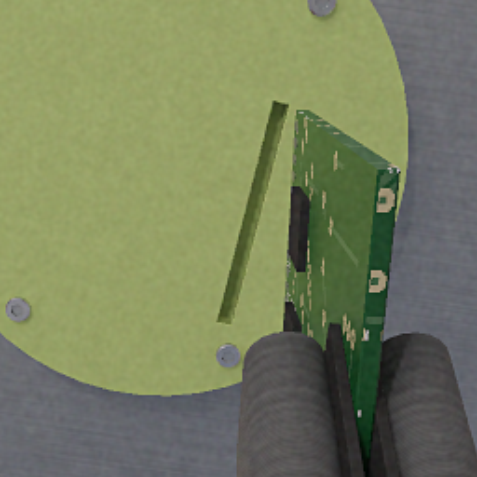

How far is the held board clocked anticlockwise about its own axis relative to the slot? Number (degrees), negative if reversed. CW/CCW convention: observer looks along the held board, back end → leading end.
12

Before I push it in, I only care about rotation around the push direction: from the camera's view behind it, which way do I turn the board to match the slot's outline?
Clockwise

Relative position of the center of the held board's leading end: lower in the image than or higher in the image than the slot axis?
higher

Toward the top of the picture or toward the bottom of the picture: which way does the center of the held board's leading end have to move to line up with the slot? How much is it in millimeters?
down, 5.2 mm

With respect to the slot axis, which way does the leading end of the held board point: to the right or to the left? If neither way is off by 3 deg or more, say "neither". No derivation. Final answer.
neither

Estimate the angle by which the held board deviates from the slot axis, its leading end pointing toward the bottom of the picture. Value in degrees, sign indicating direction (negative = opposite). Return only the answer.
0

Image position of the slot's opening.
(251, 218)

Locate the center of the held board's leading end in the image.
(290, 297)

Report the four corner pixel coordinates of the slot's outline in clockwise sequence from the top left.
(273, 101), (289, 105), (231, 325), (217, 322)

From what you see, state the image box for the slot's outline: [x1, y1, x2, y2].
[217, 101, 289, 325]

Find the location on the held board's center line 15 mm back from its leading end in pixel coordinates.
(302, 329)

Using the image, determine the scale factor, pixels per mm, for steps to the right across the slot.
4.5

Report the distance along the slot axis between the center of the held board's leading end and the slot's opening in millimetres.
Unclear from nearly end-on: roughly 83 to 105 mm. A side view would help.

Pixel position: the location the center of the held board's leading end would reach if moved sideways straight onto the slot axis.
(289, 334)

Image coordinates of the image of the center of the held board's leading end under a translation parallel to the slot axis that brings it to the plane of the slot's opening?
(251, 194)
